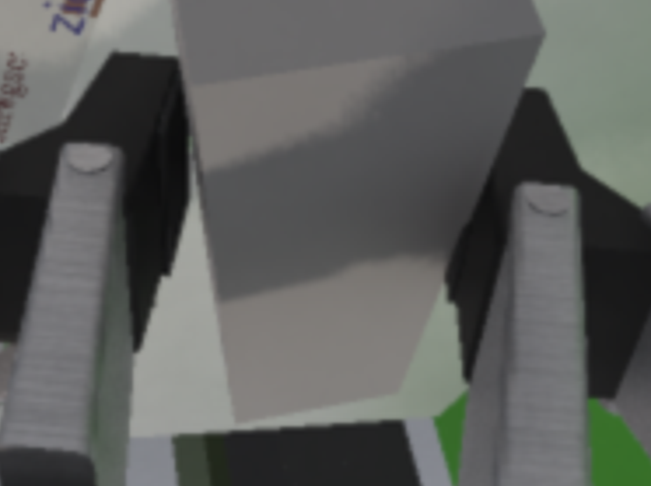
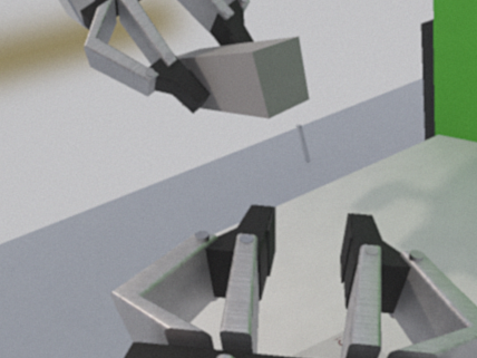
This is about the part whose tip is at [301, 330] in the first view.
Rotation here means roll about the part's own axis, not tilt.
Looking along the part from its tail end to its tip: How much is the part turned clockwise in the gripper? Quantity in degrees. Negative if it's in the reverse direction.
-16
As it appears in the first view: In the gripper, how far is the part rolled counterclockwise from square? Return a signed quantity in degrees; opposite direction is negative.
+16
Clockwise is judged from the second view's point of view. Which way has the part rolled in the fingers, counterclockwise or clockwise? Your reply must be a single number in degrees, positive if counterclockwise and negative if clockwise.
-16
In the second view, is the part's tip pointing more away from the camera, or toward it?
Toward
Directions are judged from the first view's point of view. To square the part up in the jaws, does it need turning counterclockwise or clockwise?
Clockwise
